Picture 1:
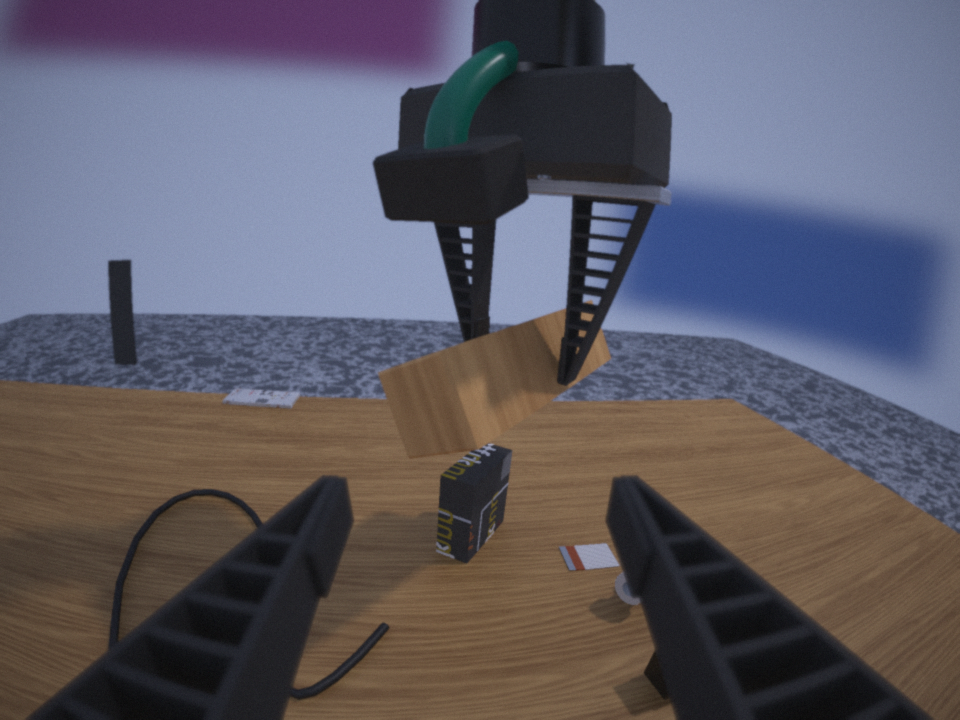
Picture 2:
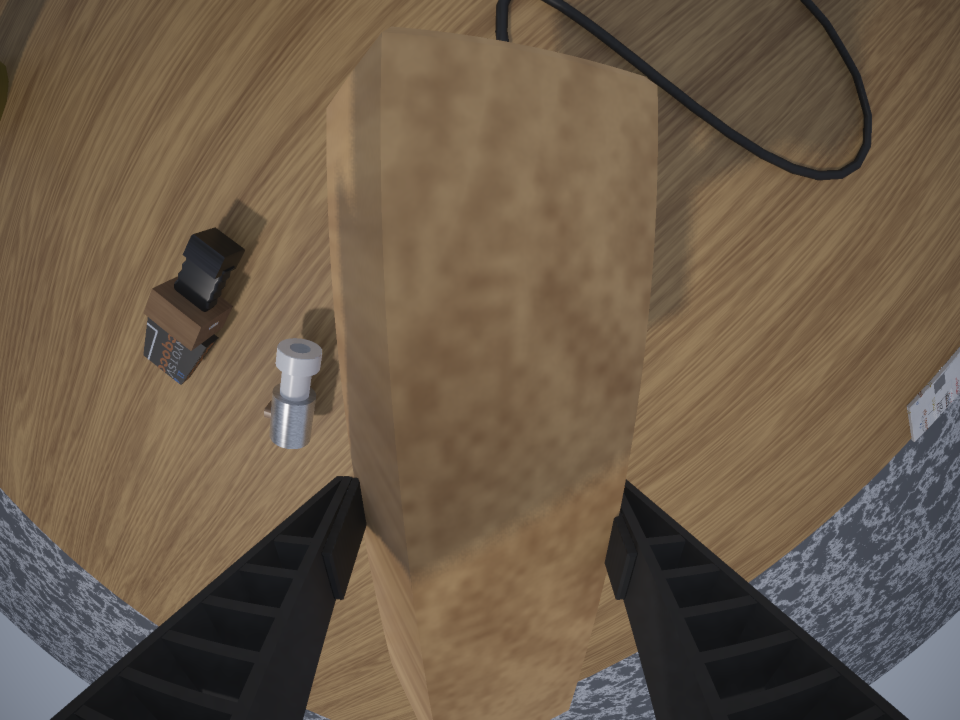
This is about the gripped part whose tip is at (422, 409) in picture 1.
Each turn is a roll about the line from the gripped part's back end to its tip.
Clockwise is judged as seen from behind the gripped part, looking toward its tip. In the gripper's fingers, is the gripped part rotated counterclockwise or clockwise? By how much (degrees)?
clockwise, 26°
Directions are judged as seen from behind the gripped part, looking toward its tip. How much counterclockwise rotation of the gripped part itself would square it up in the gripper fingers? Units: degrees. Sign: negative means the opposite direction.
26
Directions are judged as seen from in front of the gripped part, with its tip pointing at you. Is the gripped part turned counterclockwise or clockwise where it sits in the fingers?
counterclockwise
